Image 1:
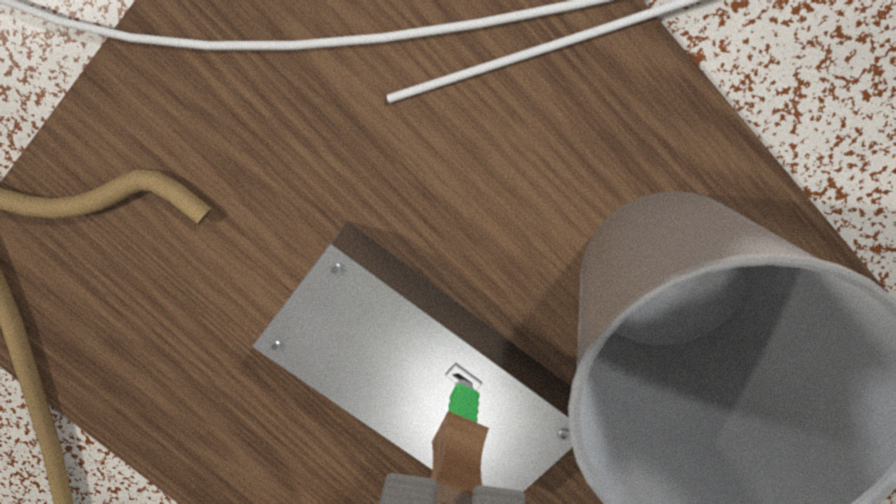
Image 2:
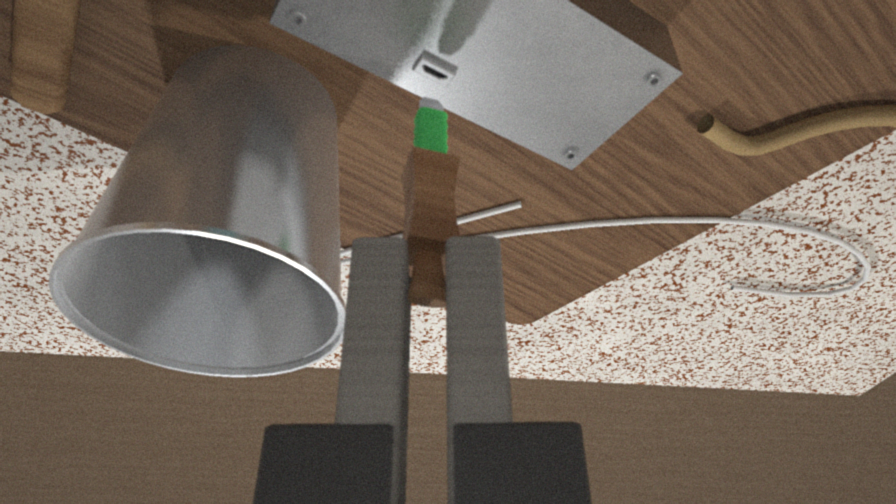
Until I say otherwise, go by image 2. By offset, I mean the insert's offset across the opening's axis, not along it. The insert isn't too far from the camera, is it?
Yes, it is.

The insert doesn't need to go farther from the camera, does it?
No, it doesn't.

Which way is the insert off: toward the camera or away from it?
Away from the camera, 4 mm.

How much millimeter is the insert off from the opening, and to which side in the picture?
1 mm to the left

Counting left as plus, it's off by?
1 mm

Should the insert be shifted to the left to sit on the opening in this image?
No

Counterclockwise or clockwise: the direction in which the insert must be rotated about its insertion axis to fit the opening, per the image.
clockwise
